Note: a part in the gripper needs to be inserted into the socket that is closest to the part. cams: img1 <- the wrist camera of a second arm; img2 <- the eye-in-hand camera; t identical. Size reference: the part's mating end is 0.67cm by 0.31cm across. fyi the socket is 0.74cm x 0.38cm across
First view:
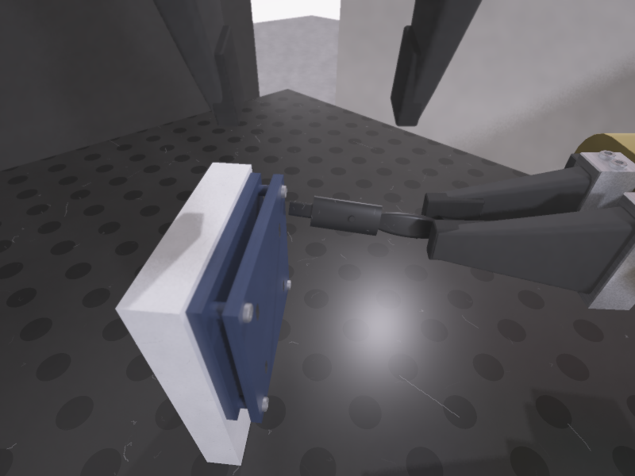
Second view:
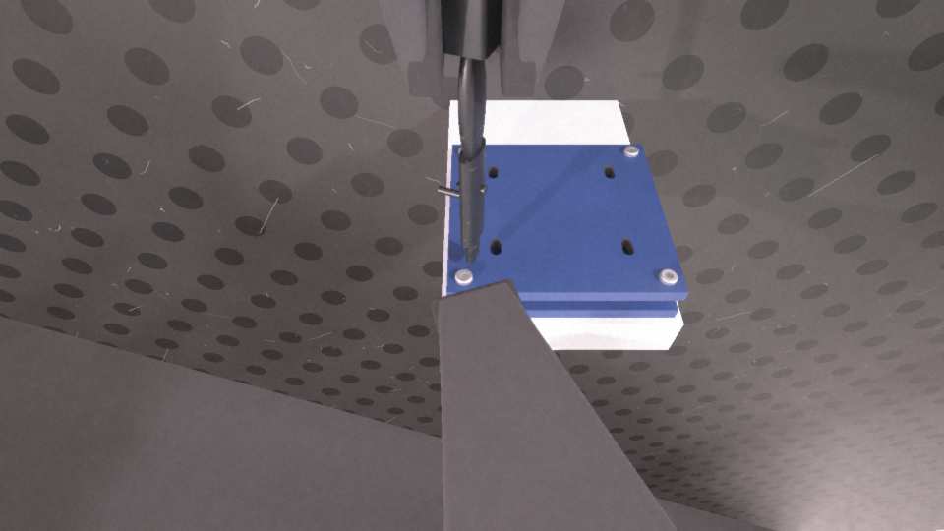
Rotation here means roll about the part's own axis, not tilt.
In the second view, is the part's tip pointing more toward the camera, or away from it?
Away
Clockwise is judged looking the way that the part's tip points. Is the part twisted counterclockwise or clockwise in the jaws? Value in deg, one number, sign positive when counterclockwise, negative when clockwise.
-22
